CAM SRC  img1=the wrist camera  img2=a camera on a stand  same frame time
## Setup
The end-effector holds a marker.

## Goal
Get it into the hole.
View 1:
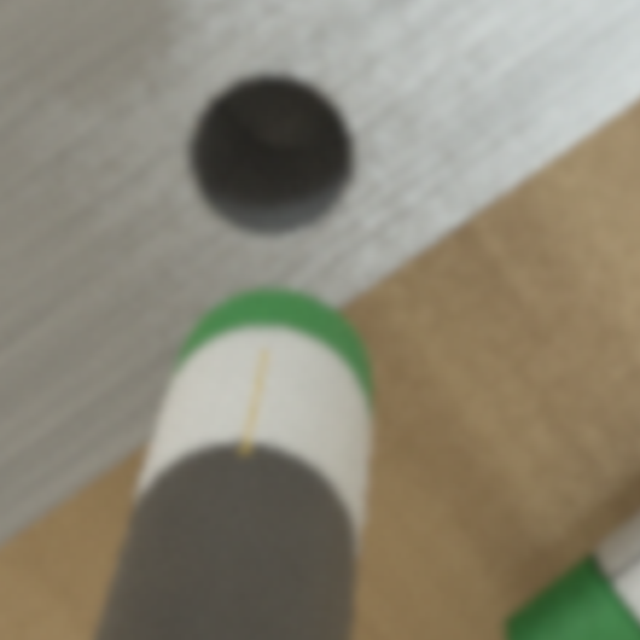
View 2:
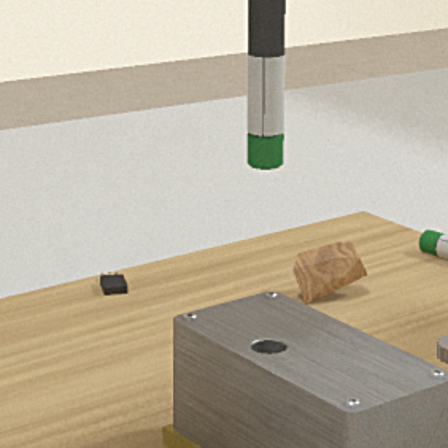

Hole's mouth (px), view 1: (271, 156)
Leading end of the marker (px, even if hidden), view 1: (274, 381)
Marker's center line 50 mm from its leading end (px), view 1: (228, 618)
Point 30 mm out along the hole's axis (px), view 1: (251, 229)
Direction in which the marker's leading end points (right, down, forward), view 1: [0.04, -0.26, 0.97]
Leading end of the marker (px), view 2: (265, 165)
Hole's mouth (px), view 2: (268, 346)
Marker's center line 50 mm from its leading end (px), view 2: (266, 19)
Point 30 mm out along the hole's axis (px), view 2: (270, 265)
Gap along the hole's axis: 67.2 mm
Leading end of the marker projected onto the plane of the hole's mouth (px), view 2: (262, 350)
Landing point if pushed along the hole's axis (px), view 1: (314, 186)
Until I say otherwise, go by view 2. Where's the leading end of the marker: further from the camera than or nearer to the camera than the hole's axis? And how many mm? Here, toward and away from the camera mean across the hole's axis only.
Nearer, 3.5 mm
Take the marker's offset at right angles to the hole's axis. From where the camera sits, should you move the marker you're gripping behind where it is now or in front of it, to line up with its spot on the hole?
Behind
